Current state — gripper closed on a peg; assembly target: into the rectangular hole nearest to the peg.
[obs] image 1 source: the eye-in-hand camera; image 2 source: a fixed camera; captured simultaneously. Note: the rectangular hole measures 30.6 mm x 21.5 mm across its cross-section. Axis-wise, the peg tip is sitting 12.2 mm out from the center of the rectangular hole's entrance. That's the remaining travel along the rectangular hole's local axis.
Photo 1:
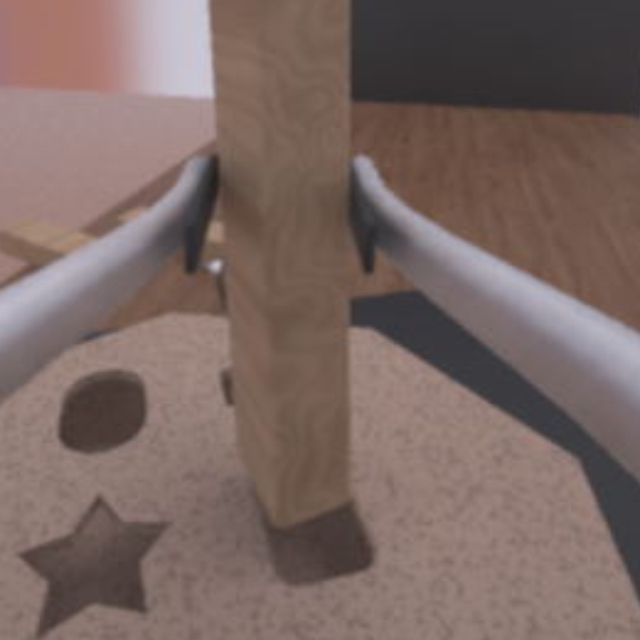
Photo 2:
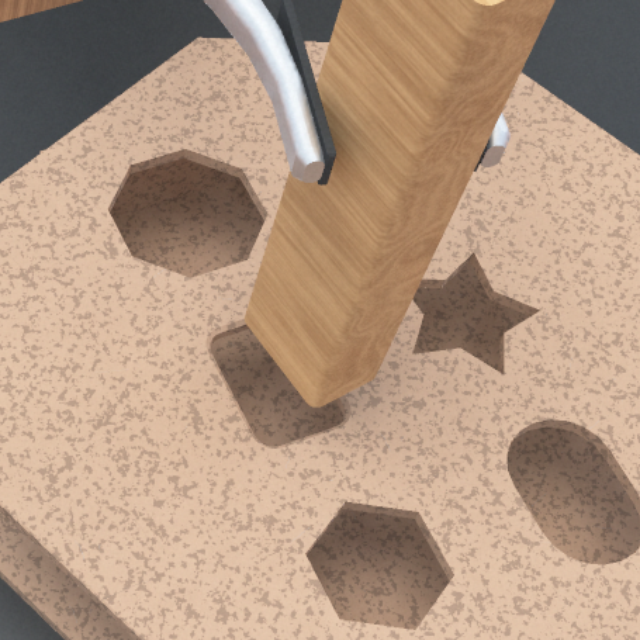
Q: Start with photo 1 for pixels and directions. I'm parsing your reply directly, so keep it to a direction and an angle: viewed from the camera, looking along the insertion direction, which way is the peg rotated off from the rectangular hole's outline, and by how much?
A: counterclockwise 9°
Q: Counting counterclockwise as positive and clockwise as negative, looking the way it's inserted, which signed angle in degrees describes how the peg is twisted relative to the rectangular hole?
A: 9°
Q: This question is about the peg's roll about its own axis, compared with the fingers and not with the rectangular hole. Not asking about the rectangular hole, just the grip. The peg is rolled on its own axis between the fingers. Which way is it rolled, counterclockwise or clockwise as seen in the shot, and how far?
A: Counterclockwise, 23°
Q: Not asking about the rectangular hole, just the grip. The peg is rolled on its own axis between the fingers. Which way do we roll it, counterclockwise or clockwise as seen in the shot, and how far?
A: Clockwise, 23°
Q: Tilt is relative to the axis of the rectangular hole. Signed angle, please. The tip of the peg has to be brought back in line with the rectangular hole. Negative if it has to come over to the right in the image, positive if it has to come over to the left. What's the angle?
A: 2°
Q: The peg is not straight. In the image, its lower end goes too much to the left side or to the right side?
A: right
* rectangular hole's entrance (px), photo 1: [310, 512]
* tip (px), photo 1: [290, 467]
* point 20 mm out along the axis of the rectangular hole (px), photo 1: [312, 439]
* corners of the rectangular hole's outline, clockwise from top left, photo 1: [251, 470], [333, 454], [381, 563], [281, 587]
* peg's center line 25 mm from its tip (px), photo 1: [286, 372]
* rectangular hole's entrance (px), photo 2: [277, 376]
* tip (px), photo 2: [309, 345]
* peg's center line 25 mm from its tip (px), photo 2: [336, 276]
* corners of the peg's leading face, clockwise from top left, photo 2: [240, 315], [306, 283], [380, 376], [313, 411]
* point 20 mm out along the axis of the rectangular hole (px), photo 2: [293, 326]
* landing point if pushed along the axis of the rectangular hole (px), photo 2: [299, 375]
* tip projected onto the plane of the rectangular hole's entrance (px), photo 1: [289, 511]
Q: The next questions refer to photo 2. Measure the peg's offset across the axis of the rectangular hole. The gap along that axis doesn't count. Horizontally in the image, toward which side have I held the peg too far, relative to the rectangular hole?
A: The right.
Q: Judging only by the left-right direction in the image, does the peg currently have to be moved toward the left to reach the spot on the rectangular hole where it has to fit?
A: Yes
